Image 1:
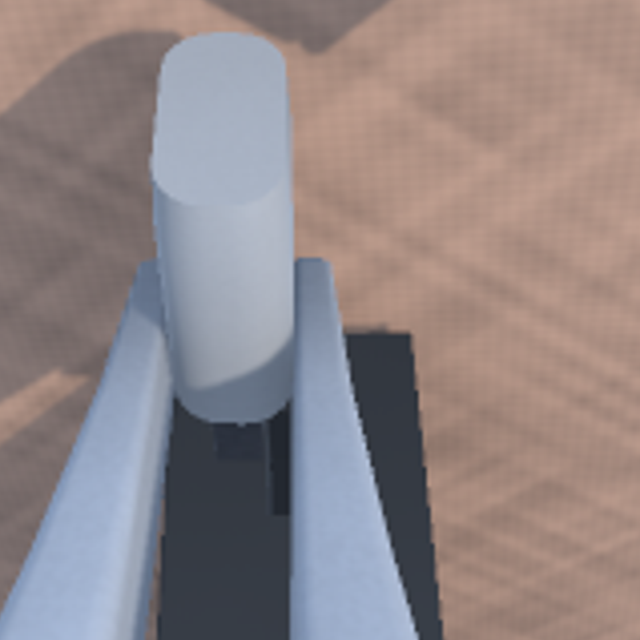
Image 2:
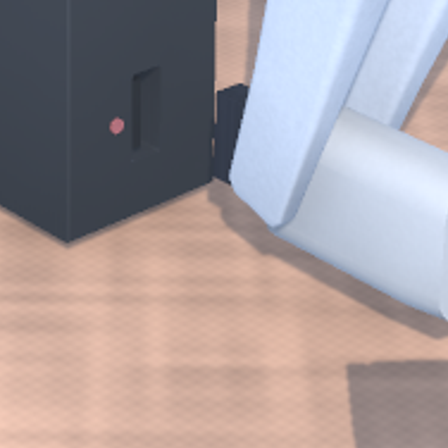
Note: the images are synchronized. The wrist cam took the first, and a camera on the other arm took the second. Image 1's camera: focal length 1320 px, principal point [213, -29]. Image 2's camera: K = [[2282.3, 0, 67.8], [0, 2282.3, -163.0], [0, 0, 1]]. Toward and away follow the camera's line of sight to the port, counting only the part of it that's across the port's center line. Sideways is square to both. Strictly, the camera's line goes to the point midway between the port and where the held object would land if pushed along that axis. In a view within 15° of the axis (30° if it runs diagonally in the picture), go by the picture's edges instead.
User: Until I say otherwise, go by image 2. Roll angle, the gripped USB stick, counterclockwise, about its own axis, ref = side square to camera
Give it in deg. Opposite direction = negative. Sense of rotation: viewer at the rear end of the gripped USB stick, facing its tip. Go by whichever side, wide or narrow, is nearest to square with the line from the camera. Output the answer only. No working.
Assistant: 34
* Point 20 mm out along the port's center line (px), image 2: [256, 167]
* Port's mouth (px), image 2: [146, 113]
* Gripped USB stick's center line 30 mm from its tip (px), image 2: [401, 216]
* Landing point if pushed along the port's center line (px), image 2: [171, 103]
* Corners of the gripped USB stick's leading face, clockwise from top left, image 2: [214, 90], [240, 81], [237, 167], [211, 177]

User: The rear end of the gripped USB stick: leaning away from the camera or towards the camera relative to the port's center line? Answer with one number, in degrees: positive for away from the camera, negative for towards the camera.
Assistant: -1
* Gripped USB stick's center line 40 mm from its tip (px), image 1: [221, 119]
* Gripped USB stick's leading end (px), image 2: [226, 129]

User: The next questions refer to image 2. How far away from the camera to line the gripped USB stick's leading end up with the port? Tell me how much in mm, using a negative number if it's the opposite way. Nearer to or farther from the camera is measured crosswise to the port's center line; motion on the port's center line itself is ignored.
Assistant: -3.5

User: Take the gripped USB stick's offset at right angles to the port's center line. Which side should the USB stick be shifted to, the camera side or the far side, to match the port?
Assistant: The camera side, 3.5 mm.
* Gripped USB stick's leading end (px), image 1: [241, 403]
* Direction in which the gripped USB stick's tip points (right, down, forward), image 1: [0.05, 0.75, 0.66]
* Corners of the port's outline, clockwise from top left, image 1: [265, 399], [313, 399], [318, 515], [266, 516]
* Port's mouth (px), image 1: [291, 455]
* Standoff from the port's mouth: 10.2 mm
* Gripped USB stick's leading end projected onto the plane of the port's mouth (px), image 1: [247, 457]

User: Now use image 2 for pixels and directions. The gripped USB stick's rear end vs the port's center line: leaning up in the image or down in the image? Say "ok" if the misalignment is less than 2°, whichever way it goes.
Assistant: ok

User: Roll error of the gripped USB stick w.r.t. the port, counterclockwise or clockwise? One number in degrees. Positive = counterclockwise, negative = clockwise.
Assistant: -1
